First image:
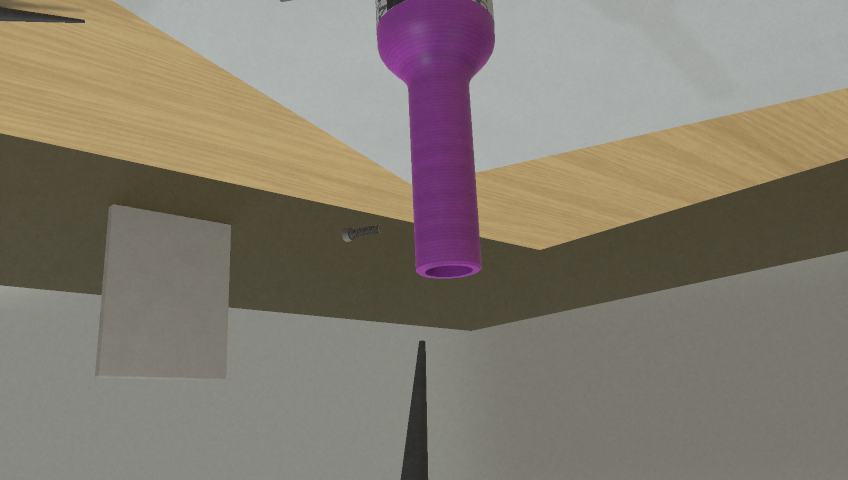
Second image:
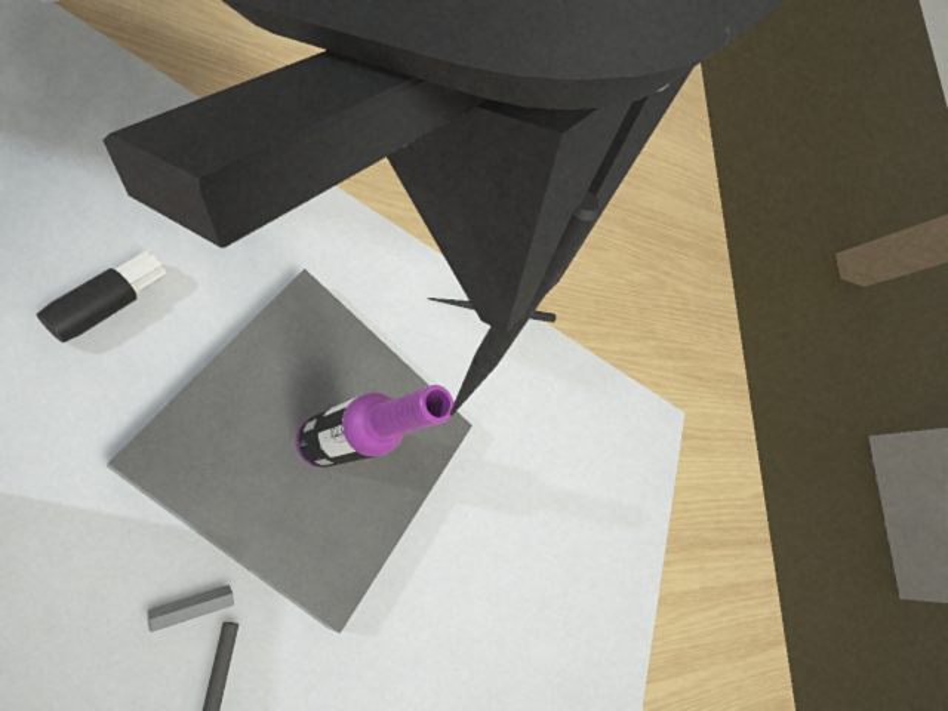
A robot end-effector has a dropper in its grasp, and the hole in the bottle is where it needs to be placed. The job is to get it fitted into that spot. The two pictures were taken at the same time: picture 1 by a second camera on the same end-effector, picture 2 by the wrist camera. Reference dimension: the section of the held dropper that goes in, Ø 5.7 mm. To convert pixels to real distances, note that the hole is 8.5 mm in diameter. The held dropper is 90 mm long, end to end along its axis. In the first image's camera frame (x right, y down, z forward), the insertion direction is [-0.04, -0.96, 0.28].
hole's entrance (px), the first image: [449, 271]
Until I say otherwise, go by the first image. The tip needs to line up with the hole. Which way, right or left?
right
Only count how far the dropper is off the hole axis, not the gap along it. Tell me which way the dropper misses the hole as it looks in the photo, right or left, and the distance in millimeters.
Left, 5 millimeters
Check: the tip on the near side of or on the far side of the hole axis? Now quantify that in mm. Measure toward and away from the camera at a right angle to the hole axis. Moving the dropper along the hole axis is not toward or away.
2 mm to the far side
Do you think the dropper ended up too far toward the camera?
No
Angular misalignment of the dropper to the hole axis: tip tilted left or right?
right
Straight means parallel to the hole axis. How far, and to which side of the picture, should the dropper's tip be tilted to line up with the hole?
5° to the left
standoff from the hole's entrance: 12 mm
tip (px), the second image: [451, 414]
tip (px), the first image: [422, 341]
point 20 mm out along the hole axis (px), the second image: [474, 391]
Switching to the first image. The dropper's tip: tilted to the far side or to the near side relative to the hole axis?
far side
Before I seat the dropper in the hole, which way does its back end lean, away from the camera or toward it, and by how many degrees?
Toward the camera, by 20 degrees.
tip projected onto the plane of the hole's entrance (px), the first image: [419, 275]
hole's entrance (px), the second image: [438, 403]
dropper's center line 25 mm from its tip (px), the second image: [474, 377]
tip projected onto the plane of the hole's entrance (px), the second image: [430, 419]
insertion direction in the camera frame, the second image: [-0.54, 0.22, 0.81]
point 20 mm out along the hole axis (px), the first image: [455, 387]
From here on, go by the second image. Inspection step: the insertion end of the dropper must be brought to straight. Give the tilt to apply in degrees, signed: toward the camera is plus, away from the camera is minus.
13°
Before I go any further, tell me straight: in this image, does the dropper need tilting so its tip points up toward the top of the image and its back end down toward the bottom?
Yes
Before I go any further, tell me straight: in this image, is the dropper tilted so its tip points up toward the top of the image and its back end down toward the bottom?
No
